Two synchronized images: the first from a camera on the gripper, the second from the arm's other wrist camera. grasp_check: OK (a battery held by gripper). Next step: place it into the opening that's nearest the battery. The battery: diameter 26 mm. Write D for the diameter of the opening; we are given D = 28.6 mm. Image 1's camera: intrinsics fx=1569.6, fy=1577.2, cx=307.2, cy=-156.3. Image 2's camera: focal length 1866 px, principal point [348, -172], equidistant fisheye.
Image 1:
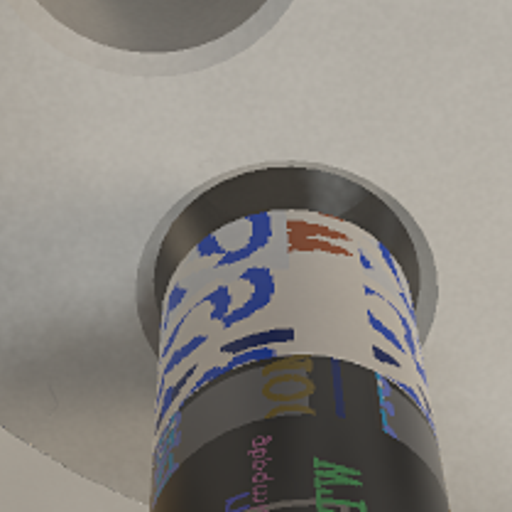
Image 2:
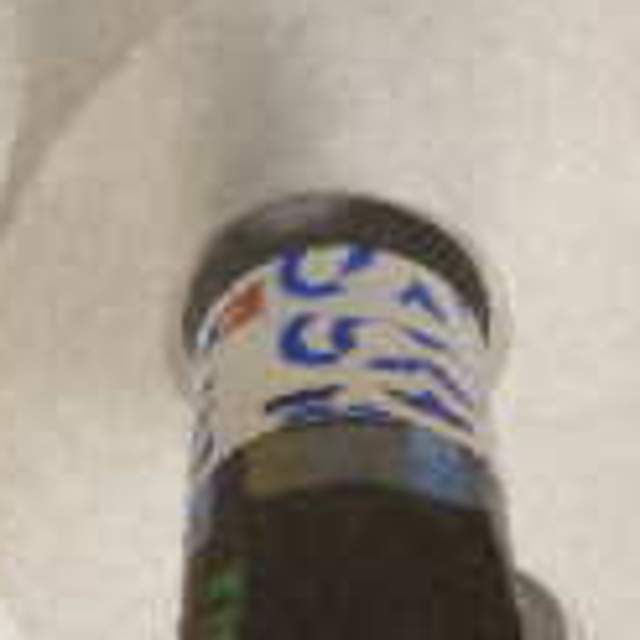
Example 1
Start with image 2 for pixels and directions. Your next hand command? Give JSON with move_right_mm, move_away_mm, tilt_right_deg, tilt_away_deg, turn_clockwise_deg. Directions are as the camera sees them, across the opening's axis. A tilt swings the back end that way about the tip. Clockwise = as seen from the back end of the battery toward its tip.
{"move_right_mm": 0.0, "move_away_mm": 0.0, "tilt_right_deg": 0, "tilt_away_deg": -2, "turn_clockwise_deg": 0}
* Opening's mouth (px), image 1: [287, 293]
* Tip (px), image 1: [287, 316]
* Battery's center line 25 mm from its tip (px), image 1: [297, 490]
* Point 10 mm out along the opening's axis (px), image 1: [287, 354]
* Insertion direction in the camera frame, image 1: [-0.02, -0.33, 0.94]
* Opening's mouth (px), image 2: [337, 338]
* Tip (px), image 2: [339, 363]
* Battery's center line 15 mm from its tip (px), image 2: [344, 472]
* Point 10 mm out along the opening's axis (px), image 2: [341, 404]
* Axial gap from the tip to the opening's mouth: 3.9 mm
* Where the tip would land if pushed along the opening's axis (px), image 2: [337, 338]
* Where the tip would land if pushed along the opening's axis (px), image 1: [287, 293]
